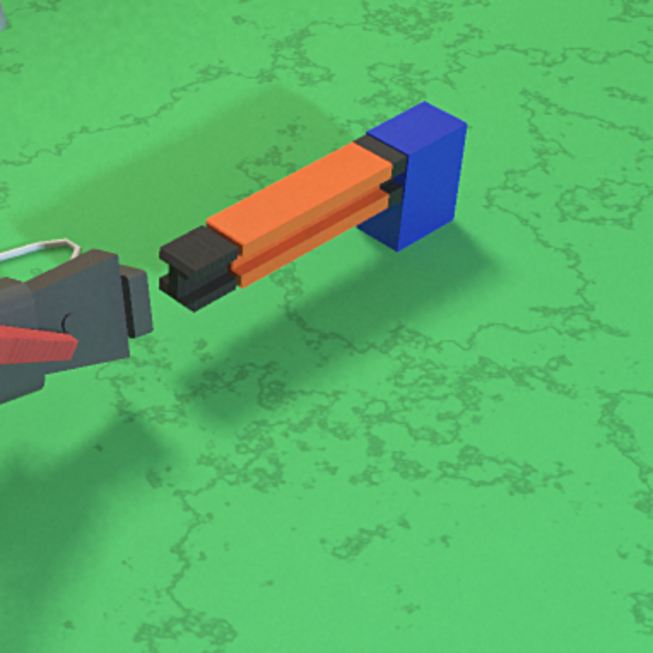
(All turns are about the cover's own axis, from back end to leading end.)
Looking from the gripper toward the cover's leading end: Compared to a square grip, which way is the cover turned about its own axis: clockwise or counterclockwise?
counterclockwise
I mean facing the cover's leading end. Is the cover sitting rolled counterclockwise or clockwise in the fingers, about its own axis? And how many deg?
clockwise, 20°
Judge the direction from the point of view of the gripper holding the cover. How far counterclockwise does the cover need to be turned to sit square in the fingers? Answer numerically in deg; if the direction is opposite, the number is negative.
-20
